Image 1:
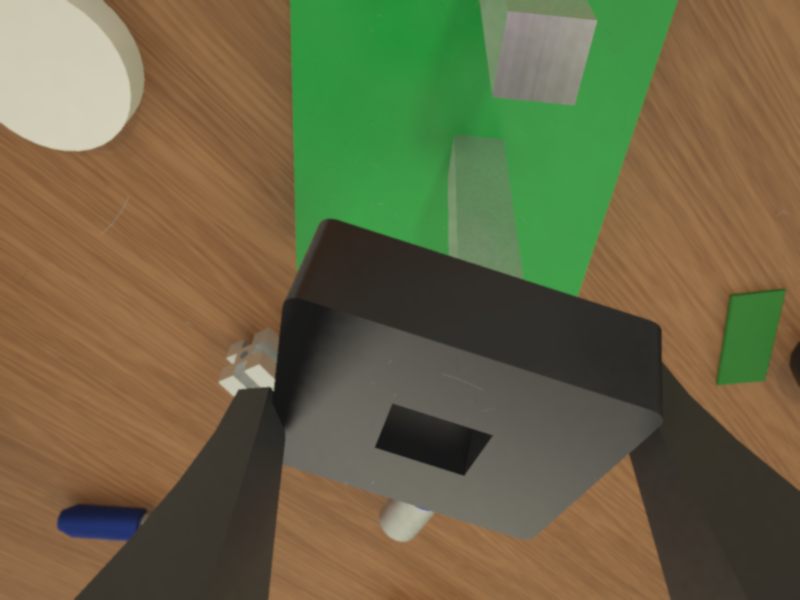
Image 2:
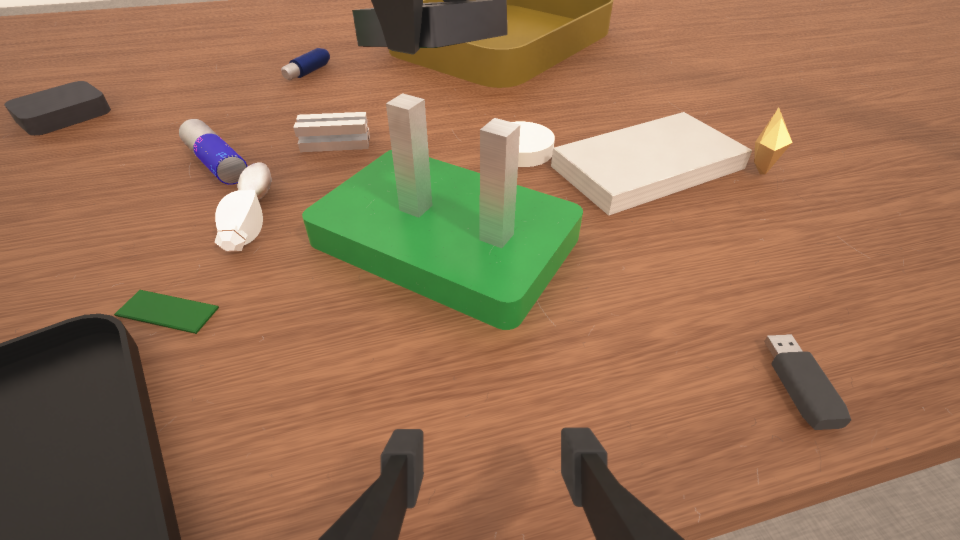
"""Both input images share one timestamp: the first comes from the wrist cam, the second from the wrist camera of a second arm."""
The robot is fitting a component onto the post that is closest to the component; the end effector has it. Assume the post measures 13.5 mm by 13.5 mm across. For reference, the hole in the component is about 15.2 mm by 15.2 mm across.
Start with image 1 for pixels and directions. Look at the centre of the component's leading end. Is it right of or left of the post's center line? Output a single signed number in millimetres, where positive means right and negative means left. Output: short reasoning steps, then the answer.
Leading end at (448, 363), post at (486, 311)
Gap along the axis ≈ 27.9 mm
Pushed straight on, it lands at (447, 260)
Its miss has a component of 36.4 px left
Scale that way ≈ 4.97 px/mm
Offset = 36.4 / 4.97 = 7.3 mm
So: -7.3
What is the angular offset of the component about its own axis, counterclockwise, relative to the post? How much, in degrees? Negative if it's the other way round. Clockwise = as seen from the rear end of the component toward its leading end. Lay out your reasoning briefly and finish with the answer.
Across its leading end, its midline runs from (304, 317) to (591, 409)
Matched to the post, that would run from (303, 330) to (599, 398)
So it's rolled about 8° clockwise
So: -8
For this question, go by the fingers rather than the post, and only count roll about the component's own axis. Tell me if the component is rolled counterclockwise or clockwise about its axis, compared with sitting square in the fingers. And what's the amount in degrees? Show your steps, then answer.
Across its leading end, its midline runs from (304, 317) to (591, 409)
Square in the fingers, that would run from (306, 344) to (605, 384)
So it's rolled about 18° clockwise
So: Clockwise, 18°
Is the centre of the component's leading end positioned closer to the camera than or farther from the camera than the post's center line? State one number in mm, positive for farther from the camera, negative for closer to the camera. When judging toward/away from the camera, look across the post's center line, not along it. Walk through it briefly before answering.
Image 1: leading end at (448, 363), post at (486, 311)
Image 2: leading end at (433, 40), post at (405, 101)
Let g be the gap along the axis, d the offset away from image 1's camera, and s the offset to the right in image 1
s ≈ -7.3 mm
In image 1 it looks 8.2 mm out along the axis: 0.67 g + 0.75 d + 0.03 s = 8.2
In image 2 it looks 15.5 mm across the axis (right is positive): -0.88 d - 0.47 s = 15.5
Solving: g = 27.9 mm, d = -13.7 mm
So: -13.7
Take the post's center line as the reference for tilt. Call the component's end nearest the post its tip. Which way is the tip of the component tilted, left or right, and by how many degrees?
Right, 12 degrees
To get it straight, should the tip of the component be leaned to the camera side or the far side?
Lean it 8° to the far side.
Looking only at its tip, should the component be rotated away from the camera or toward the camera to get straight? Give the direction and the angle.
Away from the camera, 8°
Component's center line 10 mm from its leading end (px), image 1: (436, 415)
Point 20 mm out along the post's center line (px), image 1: (491, 382)
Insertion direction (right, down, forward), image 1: [0.04, -0.66, 0.75]
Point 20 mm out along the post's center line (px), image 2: (401, 60)
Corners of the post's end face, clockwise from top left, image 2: (385, 103), (402, 93), (424, 99), (408, 109)
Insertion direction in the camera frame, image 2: [0.00, 0.73, 0.68]
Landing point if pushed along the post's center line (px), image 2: (436, 99)
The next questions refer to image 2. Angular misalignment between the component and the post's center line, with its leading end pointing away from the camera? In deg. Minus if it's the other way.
-14
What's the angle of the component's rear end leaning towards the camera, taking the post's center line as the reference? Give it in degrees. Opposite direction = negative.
-14
